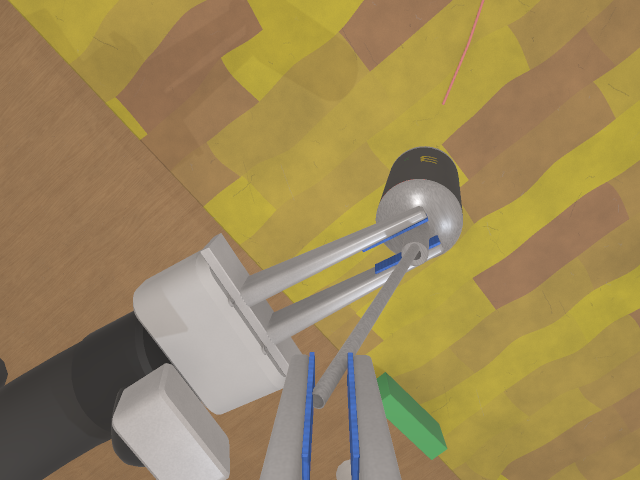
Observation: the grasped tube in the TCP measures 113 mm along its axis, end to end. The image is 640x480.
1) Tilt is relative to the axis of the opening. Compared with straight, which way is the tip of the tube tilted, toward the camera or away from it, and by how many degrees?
Away from the camera, 4°
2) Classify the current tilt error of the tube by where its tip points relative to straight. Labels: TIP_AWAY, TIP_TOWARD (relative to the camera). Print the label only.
TIP_AWAY
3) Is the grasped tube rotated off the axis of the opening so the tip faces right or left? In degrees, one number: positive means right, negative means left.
10
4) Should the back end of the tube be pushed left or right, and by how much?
Right, 10°
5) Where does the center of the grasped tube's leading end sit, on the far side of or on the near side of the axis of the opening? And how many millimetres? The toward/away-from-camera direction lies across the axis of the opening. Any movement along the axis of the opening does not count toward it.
Near side, 7.3 mm
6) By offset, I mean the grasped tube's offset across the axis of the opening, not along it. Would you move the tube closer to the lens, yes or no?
No
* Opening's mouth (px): (414, 254)
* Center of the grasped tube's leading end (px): (414, 248)
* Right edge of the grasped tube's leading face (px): (419, 249)
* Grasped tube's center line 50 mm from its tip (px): (384, 294)
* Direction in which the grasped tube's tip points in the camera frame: [0.38, -0.33, 0.86]
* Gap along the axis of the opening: 8.5 mm
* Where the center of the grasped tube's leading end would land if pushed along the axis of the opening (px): (415, 240)
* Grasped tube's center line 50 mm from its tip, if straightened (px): (407, 306)
